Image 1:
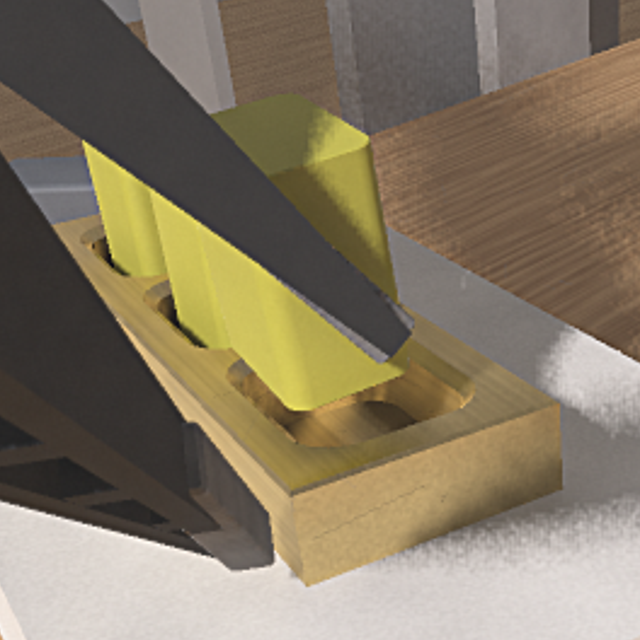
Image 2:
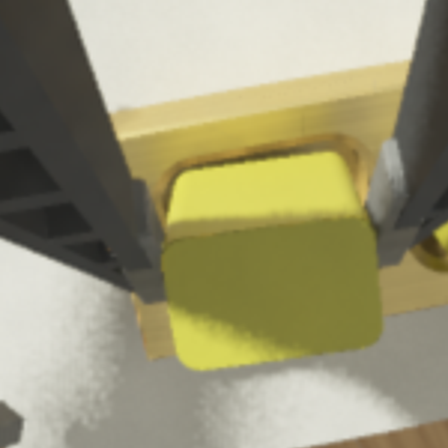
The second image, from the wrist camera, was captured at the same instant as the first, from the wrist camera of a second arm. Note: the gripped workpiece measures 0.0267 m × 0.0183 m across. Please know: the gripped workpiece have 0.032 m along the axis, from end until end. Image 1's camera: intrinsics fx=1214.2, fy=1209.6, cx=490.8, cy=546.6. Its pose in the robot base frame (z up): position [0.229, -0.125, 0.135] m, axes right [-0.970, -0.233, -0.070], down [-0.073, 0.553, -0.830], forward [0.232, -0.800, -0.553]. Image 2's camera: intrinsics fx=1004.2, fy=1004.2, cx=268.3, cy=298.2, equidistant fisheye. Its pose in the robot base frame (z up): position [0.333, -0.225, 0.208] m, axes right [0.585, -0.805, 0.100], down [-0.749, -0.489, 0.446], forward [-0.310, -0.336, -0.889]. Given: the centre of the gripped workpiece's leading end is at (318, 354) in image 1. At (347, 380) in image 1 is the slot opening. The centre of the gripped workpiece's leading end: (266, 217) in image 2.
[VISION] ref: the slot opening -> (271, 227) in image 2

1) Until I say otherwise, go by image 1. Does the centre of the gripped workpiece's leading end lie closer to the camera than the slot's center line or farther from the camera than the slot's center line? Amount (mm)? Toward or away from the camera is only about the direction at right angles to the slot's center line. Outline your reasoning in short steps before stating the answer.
Image 1: leading end at (318, 354), slot at (347, 380)
Image 2: leading end at (266, 217), slot at (271, 227)
Let g be the gap along the axis, d the offset away from image 1's camera, and s the offset to the right in image 1
s ≈ -3.6 mm
In image 1 it looks 4.1 mm out along the axis: 0.91 g + 0.42 d = 4.1
In image 2 it looks -0.4 mm across the axis (right is positive): 0.9 d - 0.45 s = -0.4
Solving: g = 5.5 mm, d = -2.2 mm
Final answer: 2.2 mm closer
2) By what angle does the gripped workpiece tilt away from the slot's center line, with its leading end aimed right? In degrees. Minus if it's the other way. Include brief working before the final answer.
Leading end at (318, 354)
30 mm back along its center line: (270, 146)
If it were straight, that would be at (283, 138)
The difference has a component of 13.6 px left
At about 7.98 px/mm, that's 13.6 / 7.98 = 1.7 mm
Its back end leans asin(1.7 / 30) = 3° that way, so its leading end points right
Final answer: 3
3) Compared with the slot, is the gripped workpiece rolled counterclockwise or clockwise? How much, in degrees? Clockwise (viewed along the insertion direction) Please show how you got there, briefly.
Across its leading end, its midline runs from (258, 376) to (375, 333)
Matched to the slot, that would run from (259, 377) to (374, 332)
So it's rolled about 2° clockwise
Final answer: 2° clockwise
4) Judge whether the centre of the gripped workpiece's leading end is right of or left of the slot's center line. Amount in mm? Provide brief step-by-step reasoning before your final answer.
Leading end at (318, 354), slot at (347, 380)
Gap along the axis ≈ 5.6 mm
Pushed straight in, it lands at (323, 390)
Its miss has a component of 25.0 px left
Scale that way ≈ 6.96 px/mm
Offset = 25.0 / 6.96 = 3.6 mm
Final answer: 3.6 mm left
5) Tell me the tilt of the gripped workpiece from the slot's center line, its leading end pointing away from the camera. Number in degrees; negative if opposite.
5
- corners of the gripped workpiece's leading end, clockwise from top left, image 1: (225, 340), (337, 300), (418, 369), (295, 417)
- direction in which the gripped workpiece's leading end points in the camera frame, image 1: [0.11, 0.77, 0.62]
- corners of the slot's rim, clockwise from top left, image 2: (155, 175), (363, 137), (380, 277), (185, 313)
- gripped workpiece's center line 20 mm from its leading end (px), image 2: (270, 263)
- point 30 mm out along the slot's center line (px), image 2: (294, 313)
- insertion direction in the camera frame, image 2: [-0.10, -0.45, 0.89]
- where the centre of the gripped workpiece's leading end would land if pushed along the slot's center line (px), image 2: (262, 204)
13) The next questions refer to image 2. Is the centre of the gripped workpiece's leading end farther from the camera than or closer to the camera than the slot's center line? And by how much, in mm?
4.2 mm closer
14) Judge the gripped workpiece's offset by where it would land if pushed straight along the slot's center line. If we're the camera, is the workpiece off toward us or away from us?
toward us
